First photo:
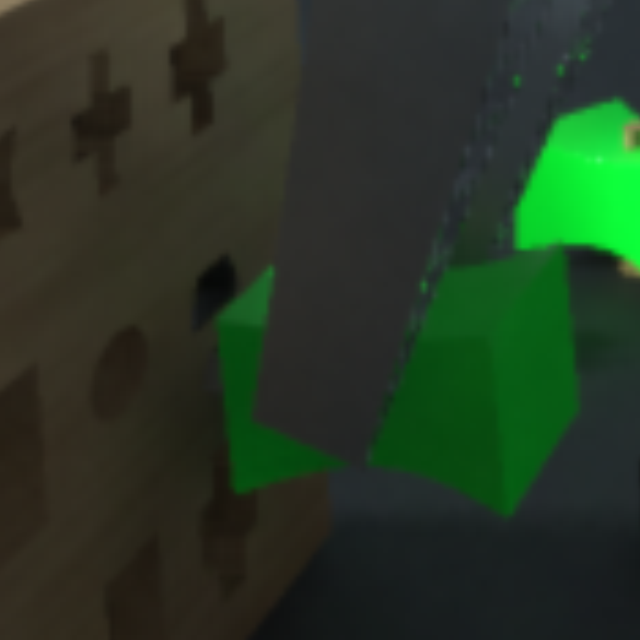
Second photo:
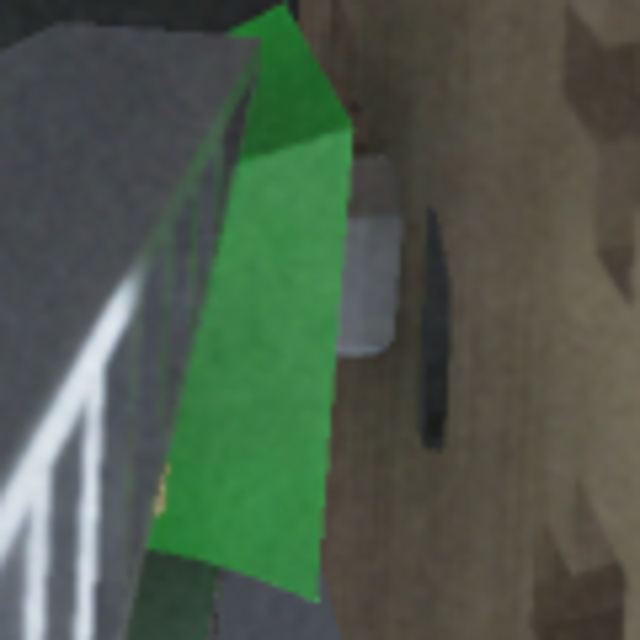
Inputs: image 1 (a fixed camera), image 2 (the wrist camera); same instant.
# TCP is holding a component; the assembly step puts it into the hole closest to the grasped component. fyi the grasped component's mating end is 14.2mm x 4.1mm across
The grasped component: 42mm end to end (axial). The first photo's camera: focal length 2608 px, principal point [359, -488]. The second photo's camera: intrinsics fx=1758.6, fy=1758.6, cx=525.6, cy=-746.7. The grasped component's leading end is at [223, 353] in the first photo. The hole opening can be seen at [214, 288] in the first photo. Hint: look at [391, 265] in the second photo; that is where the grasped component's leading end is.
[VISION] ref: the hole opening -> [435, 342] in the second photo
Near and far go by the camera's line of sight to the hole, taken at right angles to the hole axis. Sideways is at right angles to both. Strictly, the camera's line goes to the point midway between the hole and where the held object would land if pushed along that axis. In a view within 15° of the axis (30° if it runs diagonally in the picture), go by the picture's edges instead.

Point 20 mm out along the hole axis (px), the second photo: [139, 392]
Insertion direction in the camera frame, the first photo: [-0.95, 0.05, 0.31]
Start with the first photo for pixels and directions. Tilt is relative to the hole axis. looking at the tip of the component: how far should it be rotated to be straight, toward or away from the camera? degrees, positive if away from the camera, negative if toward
-3°
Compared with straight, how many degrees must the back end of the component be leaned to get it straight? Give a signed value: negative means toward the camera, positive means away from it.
+3°
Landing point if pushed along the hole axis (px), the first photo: [216, 353]
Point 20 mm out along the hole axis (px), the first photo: [361, 294]
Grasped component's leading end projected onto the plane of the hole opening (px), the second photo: [404, 263]
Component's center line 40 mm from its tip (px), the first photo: [520, 372]
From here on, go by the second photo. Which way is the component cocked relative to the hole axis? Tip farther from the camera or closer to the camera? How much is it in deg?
Farther, 2 degrees
